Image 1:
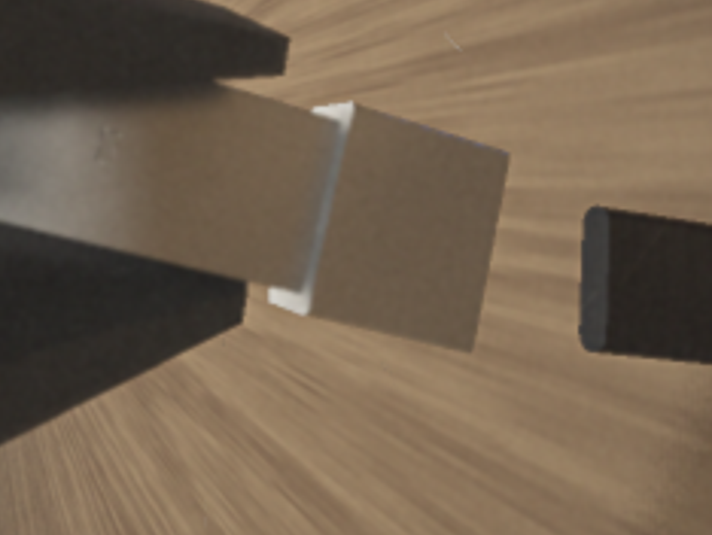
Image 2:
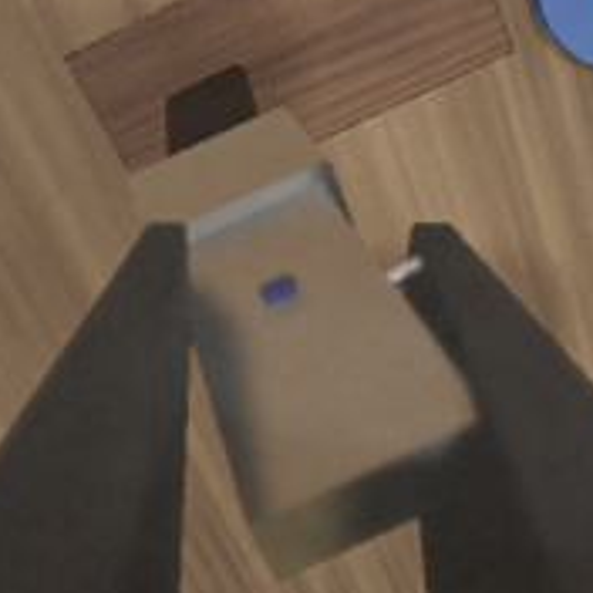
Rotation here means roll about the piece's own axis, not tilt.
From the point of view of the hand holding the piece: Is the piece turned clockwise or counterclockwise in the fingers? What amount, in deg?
22° counterclockwise
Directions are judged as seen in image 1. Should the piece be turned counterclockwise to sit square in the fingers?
No
